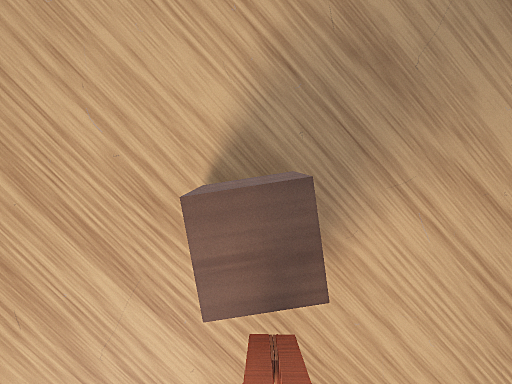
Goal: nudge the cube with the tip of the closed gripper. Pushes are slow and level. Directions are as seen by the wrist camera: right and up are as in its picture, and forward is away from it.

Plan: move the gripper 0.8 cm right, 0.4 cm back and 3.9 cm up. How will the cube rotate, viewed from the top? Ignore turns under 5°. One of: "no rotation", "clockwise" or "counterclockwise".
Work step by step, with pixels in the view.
The push goes from (271, 345) to (290, 262).
In the view, it goes mostly up.
The center of mass is at (255, 234).
The push's line passes right of the center of mass.
Pushing up, right of the center of mass, turns it counterclockwise.
Answer: counterclockwise

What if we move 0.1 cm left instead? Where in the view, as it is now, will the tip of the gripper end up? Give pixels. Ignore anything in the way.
(268, 345)

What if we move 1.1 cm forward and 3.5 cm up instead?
(270, 263)

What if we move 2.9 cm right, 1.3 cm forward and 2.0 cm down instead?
(327, 370)
